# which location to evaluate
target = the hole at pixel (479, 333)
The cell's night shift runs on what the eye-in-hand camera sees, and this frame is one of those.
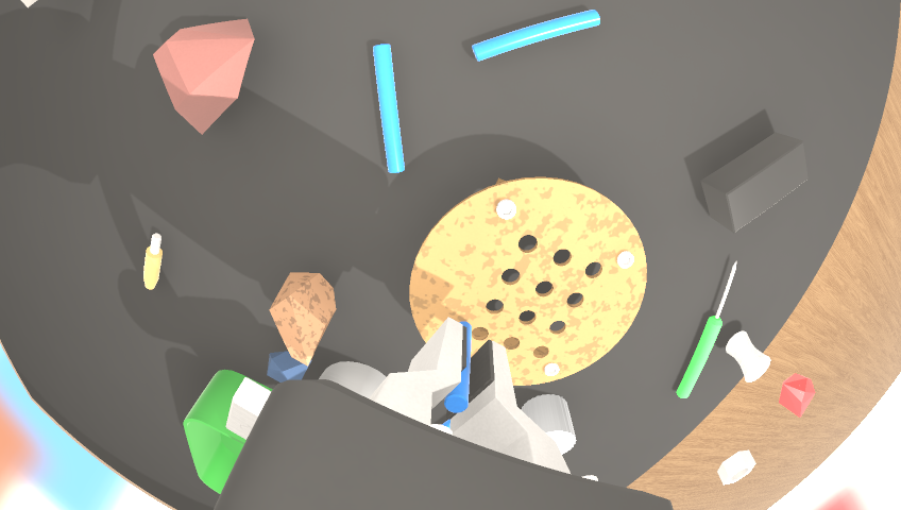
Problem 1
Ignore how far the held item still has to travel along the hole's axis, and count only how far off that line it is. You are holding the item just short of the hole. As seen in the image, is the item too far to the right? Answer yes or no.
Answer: No
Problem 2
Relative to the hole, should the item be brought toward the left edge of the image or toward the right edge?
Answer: It should be brought toward the right edge.
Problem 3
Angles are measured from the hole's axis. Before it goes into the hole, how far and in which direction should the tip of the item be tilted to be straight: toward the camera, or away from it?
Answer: 13° toward the camera
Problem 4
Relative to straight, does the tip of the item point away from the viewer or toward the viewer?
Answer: away
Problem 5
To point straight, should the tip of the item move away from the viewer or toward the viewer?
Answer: toward
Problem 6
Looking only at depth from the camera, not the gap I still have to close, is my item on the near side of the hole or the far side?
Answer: It's on the near side.
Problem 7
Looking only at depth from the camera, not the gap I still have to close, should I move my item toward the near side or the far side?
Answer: Toward the far side.
